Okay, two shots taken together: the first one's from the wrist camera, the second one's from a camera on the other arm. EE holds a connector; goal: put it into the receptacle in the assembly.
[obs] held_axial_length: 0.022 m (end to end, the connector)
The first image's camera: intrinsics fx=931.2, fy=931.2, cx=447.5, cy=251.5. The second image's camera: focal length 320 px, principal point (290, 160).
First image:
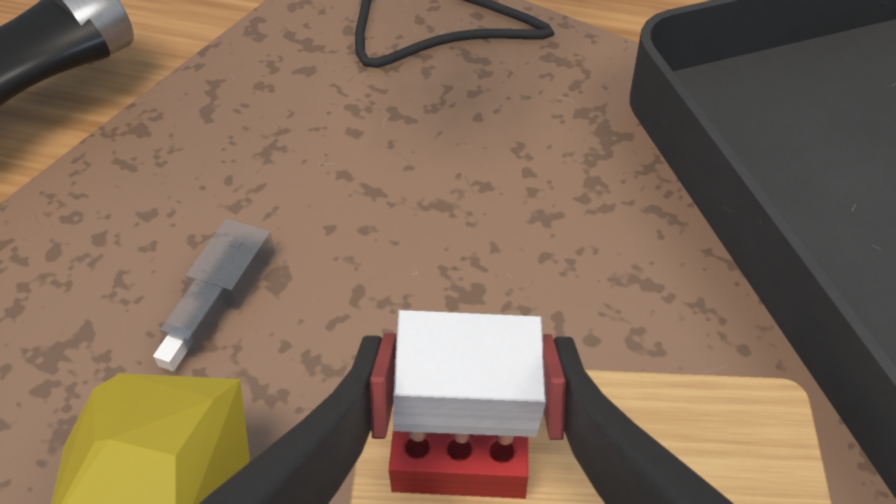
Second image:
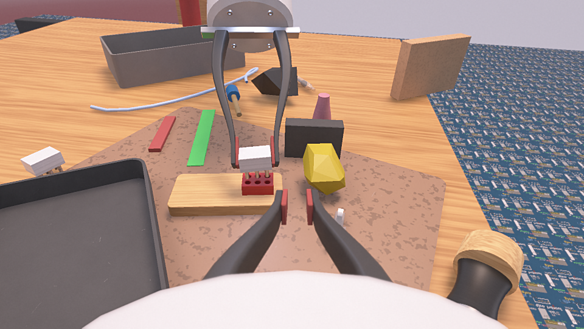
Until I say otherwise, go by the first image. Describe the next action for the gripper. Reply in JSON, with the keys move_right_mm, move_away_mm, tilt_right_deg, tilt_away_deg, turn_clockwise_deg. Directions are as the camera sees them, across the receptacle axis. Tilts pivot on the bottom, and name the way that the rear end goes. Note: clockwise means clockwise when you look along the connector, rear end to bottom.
{"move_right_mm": -0.2, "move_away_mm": 0.1, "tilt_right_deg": -4, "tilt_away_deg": 1, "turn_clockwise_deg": 3}
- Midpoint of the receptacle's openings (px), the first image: (460, 428)
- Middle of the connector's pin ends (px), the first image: (461, 416)
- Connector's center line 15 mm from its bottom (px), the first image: (467, 374)
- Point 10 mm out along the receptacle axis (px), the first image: (460, 402)
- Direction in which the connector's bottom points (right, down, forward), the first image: [-0.06, 0.62, 0.78]
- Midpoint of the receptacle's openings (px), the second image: (257, 179)
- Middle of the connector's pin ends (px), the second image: (257, 174)
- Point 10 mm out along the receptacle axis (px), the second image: (257, 169)
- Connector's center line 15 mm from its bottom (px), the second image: (255, 159)
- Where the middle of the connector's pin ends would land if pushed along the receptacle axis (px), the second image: (257, 178)
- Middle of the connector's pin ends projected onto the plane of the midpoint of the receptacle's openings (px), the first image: (461, 429)
